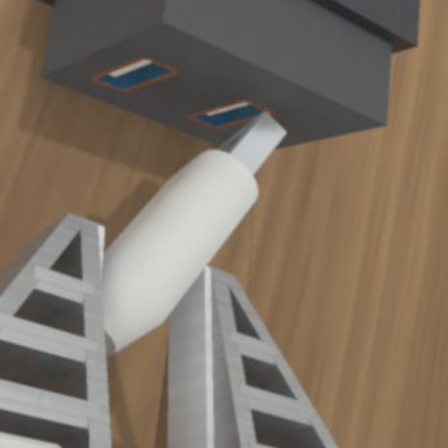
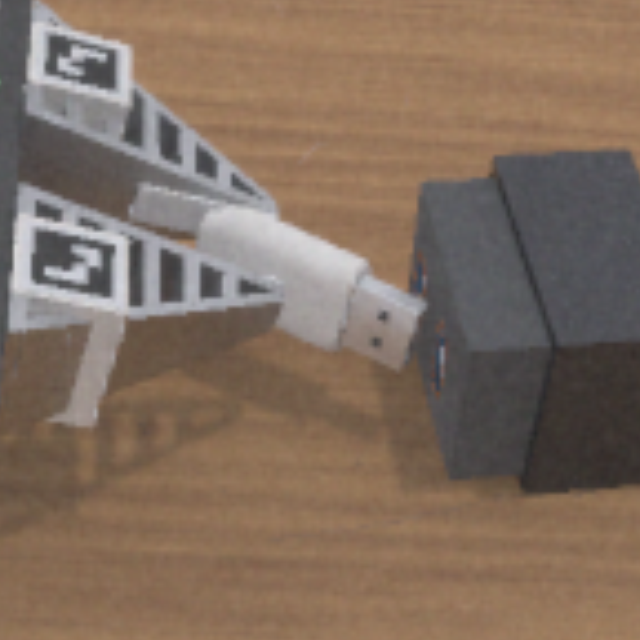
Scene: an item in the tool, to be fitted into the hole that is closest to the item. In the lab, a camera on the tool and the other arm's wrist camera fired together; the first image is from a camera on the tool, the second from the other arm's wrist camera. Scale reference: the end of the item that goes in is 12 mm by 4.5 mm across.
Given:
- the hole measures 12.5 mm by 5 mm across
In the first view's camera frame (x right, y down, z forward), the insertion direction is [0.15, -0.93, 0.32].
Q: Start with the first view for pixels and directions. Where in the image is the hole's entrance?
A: [230, 114]
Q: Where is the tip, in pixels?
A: [253, 138]
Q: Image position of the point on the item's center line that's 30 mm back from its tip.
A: [139, 275]
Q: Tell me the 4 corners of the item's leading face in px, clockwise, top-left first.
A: [221, 143], [265, 109], [288, 131], [242, 164]
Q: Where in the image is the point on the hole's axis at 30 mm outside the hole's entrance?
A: [205, 311]
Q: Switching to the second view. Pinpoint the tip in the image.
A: [415, 338]
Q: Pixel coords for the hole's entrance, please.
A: [439, 361]
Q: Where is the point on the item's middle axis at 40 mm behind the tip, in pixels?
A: [210, 242]
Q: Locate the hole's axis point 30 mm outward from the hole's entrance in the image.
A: [265, 374]
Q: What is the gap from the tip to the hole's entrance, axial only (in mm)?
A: 4.8 mm
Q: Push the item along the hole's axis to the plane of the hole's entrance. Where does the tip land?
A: [443, 336]
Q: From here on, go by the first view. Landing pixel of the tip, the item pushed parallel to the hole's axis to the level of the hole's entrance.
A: [257, 107]
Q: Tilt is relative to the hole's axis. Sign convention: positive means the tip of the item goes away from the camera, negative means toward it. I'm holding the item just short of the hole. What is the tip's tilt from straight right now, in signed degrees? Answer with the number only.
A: 28
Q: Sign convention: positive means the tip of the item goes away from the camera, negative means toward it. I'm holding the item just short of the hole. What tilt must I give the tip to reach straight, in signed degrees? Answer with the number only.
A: -28
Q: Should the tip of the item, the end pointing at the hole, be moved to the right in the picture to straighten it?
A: No
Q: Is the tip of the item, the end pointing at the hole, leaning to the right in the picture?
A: Yes
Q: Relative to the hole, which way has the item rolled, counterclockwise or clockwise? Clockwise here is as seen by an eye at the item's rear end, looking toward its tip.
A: counterclockwise
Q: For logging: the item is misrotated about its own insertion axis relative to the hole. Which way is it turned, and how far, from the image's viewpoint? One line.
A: counterclockwise 15 degrees
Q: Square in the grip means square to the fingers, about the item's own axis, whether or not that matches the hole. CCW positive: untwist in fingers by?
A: -13°
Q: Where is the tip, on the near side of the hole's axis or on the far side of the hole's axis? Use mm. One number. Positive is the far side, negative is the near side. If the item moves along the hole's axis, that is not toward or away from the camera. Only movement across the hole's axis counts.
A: -4.6
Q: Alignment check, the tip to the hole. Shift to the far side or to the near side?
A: far side
